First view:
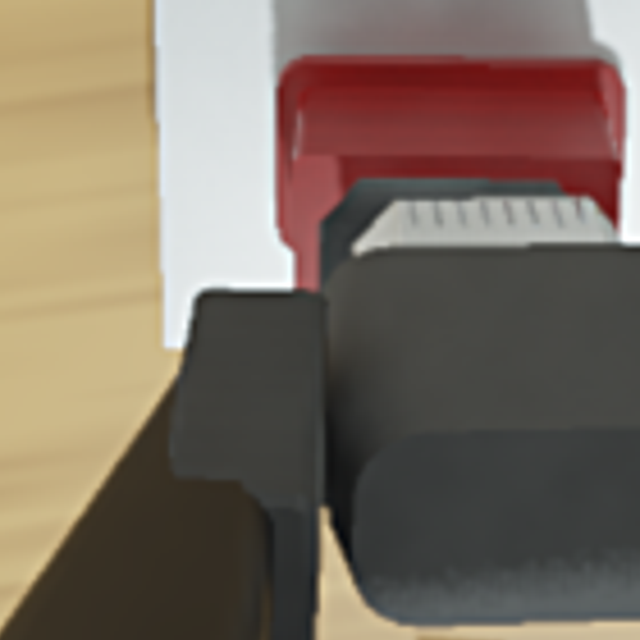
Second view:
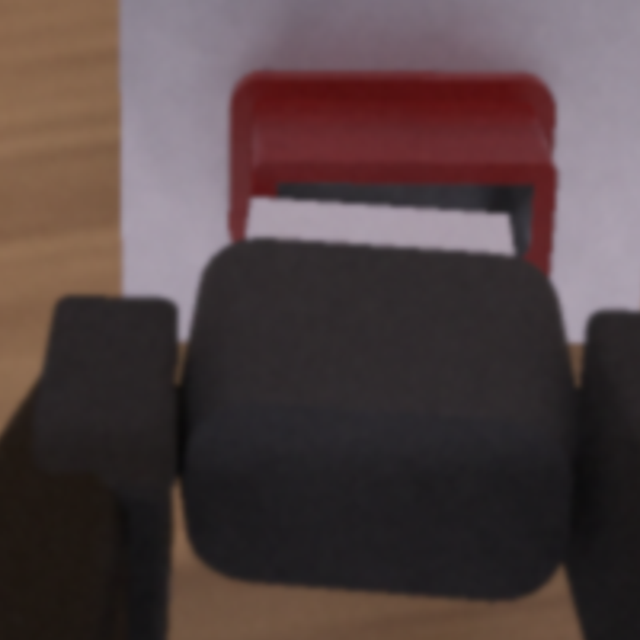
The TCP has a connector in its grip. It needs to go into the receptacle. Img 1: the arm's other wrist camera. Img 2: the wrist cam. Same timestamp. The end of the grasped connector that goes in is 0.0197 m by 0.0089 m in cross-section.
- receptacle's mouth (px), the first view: (455, 237)
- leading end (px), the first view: (489, 253)
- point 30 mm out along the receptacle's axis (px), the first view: (472, 497)
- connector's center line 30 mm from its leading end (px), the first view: (560, 526)
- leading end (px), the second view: (375, 256)
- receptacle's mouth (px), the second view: (403, 237)
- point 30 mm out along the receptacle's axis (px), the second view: (449, 474)
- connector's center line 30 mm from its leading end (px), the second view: (375, 501)
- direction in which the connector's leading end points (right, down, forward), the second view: [0.07, -0.30, 0.95]
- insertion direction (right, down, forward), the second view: [-0.01, -0.30, 0.95]
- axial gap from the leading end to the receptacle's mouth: 2.7 mm
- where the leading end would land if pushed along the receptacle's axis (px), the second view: (373, 239)
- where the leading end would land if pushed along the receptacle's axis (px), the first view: (488, 235)

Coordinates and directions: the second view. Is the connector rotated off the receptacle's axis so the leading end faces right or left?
right

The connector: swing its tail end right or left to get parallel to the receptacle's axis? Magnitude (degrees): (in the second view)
right, 4 deg

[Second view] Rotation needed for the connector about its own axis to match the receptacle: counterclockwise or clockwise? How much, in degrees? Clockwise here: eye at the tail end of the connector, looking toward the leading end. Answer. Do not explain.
counterclockwise, 1 deg

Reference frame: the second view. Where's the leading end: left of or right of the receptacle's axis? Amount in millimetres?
left, 2.4 mm

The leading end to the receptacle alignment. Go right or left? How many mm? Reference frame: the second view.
right, 2.4 mm

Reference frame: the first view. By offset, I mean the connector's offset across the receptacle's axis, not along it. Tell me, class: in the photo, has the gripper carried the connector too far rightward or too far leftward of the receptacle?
It has carried it too far rightward.

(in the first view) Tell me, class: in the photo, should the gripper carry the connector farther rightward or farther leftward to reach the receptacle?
It should carry it farther leftward.
